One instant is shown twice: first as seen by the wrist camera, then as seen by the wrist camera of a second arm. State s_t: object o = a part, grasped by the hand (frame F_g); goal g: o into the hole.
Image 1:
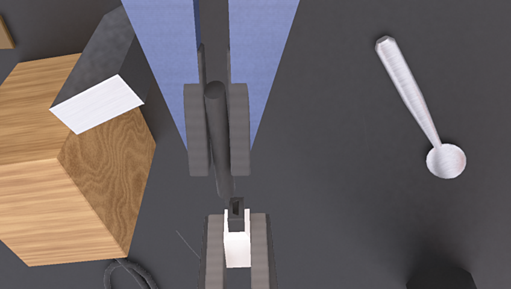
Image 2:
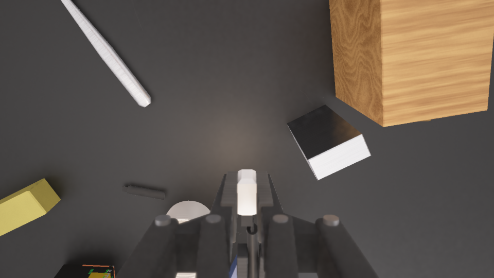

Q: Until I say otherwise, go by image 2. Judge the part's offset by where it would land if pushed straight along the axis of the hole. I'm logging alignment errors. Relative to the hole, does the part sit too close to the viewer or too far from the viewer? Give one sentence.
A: It sits too far from the viewer.

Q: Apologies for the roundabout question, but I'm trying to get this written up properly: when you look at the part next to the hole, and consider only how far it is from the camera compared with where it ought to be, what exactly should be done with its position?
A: Move it closer to the camera

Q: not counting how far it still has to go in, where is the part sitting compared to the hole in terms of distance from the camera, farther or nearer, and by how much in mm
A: farther, 2.1 mm

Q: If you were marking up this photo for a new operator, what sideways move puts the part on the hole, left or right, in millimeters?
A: Left, 2.4 mm

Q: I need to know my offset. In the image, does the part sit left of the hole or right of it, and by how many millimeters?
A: Right of it, 2.4 mm

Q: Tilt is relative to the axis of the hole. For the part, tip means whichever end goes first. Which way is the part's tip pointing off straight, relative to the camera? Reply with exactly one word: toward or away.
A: toward
